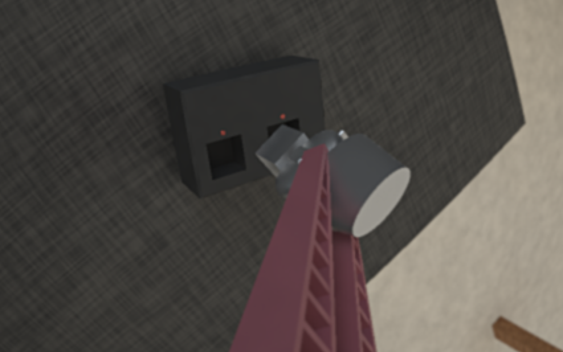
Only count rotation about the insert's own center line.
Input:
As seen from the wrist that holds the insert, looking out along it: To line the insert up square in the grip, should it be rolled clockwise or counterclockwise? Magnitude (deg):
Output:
8° clockwise
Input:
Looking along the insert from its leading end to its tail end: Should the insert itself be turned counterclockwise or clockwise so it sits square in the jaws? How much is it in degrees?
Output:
8° counterclockwise
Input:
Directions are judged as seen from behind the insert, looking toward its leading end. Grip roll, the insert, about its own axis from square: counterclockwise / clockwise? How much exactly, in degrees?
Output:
8° counterclockwise
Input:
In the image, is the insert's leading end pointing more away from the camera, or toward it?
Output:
Away
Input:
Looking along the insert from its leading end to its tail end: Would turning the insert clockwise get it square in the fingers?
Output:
No
